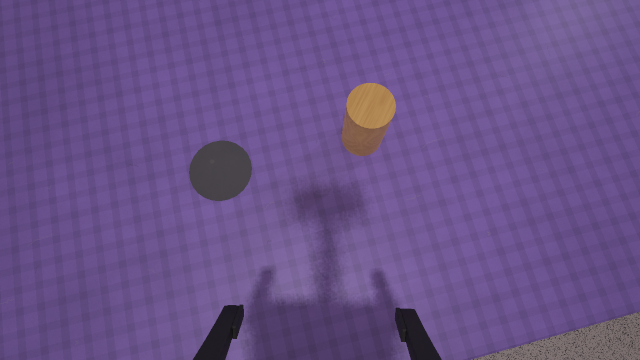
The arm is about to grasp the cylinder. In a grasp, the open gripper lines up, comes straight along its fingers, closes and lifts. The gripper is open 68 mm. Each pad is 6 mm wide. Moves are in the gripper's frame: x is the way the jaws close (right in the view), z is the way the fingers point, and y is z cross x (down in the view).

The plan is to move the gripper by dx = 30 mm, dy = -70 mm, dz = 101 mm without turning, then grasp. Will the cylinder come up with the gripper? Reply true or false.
false

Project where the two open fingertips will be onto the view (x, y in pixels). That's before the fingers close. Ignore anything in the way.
(316, 124) and (421, 125)

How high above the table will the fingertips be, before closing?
56 mm
